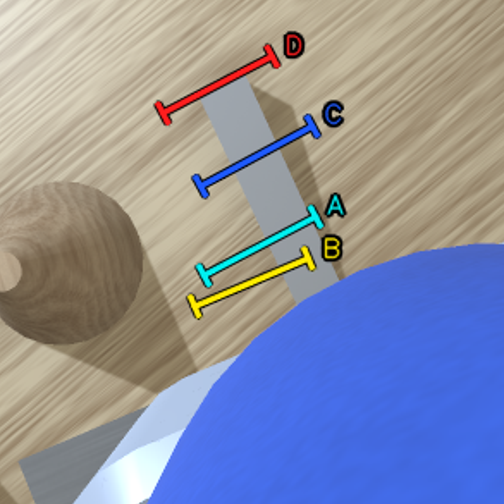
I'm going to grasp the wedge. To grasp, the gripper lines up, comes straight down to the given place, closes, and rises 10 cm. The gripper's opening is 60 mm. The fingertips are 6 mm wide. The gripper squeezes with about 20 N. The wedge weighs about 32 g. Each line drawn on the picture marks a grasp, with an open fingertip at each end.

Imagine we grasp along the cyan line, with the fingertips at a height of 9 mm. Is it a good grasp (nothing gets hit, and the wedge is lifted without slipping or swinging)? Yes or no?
No
